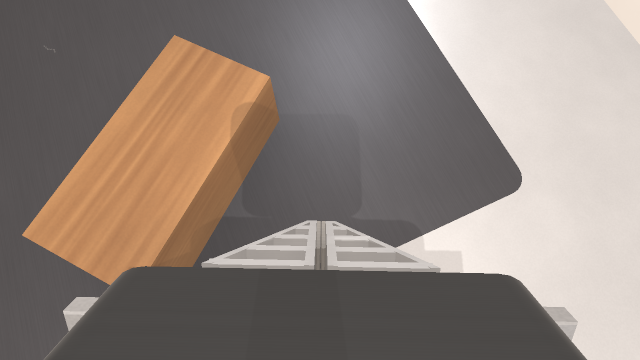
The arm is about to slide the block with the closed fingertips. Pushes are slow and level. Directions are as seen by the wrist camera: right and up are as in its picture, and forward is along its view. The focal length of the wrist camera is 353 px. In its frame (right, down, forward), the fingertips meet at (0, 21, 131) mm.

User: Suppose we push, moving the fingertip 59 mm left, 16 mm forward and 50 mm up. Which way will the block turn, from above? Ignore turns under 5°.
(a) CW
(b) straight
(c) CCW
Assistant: c
